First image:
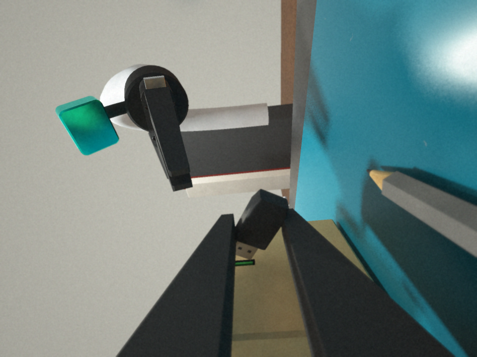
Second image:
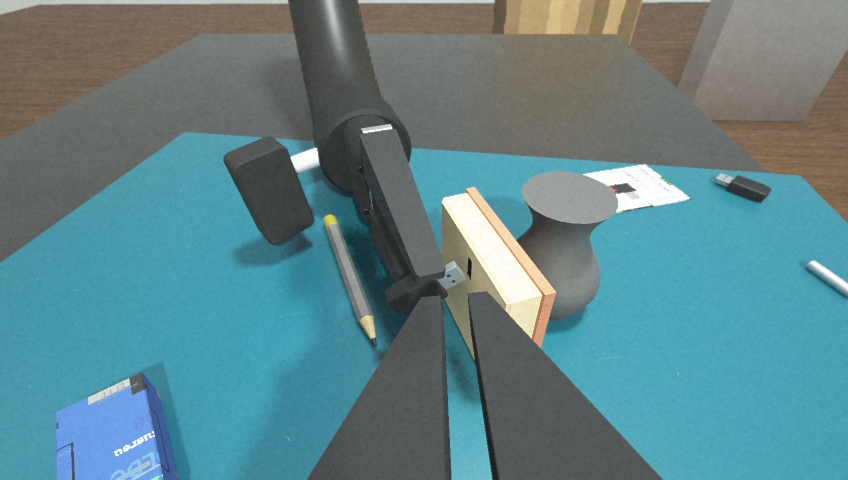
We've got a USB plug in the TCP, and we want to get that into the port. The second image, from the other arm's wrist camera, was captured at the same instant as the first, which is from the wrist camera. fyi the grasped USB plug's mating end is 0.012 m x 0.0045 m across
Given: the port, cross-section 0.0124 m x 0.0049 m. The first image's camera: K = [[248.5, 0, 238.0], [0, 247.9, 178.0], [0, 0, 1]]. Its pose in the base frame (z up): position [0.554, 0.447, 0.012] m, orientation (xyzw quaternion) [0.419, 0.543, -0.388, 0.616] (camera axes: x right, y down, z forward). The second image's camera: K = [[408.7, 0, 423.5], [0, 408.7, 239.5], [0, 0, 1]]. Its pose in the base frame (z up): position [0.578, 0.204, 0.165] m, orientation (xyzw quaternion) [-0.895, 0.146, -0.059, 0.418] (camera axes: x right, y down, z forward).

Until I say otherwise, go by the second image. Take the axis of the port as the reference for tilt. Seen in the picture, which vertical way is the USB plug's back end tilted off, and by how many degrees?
Down, 13°

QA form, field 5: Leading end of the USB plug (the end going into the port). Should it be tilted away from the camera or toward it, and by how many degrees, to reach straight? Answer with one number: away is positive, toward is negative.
29°

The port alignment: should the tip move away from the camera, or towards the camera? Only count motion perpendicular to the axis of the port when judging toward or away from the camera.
away
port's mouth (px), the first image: [243, 262]
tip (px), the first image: [240, 253]
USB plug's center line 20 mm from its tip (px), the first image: [256, 227]
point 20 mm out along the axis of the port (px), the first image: [239, 231]
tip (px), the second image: [460, 270]
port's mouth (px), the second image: [469, 268]
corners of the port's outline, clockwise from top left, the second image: [468, 256], [472, 262], [470, 280], [467, 273]
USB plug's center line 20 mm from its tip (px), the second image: [425, 287]
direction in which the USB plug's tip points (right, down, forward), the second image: [0.86, -0.46, -0.24]
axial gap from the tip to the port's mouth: 5.5 mm
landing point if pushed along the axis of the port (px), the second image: [470, 267]
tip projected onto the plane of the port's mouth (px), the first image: [241, 262]
